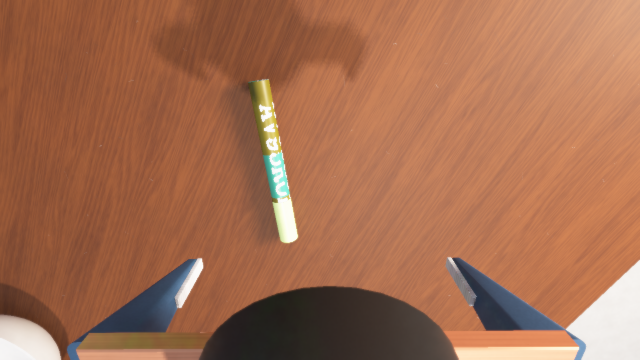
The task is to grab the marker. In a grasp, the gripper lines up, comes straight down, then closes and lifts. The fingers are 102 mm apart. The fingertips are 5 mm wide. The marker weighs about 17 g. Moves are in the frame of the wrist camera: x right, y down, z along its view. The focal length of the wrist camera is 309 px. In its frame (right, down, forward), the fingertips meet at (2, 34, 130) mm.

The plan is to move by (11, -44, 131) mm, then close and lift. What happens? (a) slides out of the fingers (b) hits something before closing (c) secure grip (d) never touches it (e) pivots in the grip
b

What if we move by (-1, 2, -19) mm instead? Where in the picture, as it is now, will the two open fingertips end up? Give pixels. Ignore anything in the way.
(179, 281) and (465, 279)

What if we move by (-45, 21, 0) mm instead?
(96, 311) and (339, 310)

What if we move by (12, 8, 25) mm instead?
(245, 264) and (448, 263)
